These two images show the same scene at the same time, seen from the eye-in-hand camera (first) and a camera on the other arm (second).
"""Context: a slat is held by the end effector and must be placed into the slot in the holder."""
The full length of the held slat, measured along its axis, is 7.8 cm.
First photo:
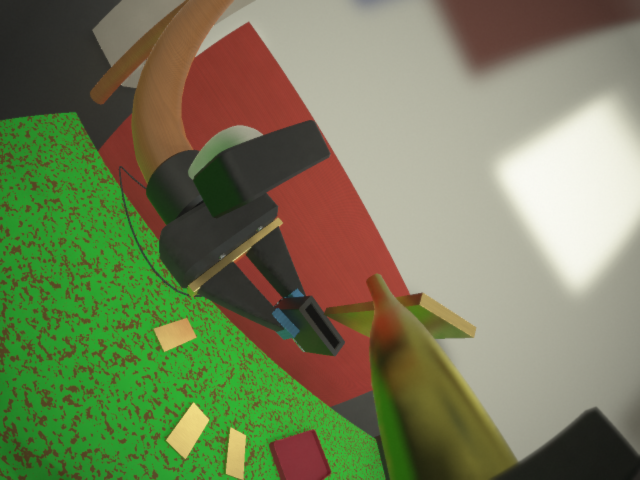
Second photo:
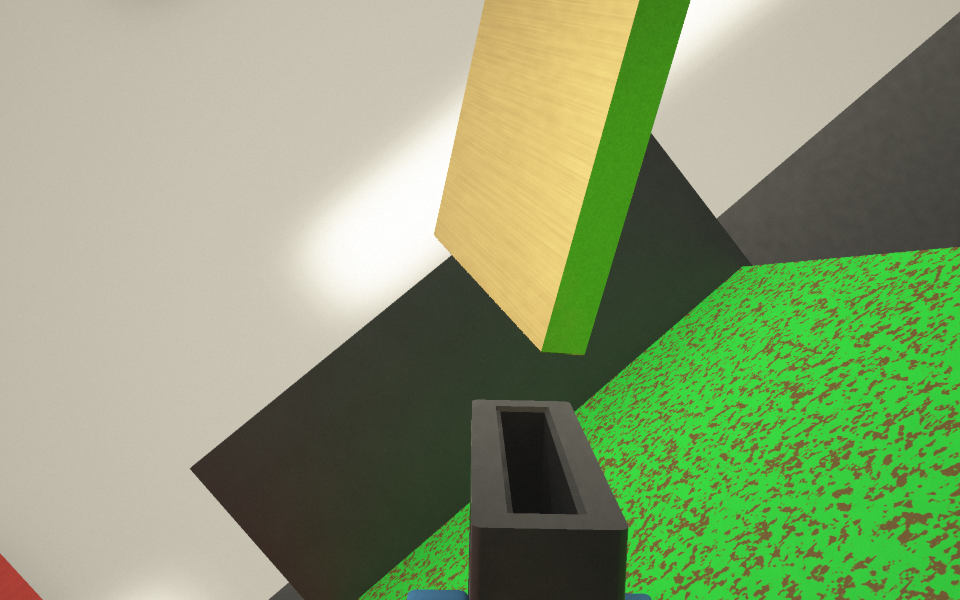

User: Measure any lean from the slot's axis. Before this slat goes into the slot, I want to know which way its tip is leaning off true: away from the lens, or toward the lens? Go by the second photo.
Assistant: Away from the lens
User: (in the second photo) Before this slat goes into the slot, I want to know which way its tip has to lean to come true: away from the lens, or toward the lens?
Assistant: Toward the lens
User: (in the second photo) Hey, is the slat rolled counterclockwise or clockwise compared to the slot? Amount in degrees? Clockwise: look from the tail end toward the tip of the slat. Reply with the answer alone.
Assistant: counterclockwise, 21°
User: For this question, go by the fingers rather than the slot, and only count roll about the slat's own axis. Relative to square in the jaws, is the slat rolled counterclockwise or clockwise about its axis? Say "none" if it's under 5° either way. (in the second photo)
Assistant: counterclockwise
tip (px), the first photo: [348, 323]
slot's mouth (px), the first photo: [323, 327]
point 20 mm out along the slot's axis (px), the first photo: [345, 327]
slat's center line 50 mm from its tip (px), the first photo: [403, 321]
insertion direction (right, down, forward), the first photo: [-0.64, 0.22, 0.73]
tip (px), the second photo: [496, 286]
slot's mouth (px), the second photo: [532, 449]
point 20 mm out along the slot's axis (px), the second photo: [537, 274]
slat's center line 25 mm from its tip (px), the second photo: [553, 59]
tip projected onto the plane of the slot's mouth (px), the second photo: [492, 446]
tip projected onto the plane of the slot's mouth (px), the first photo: [328, 323]
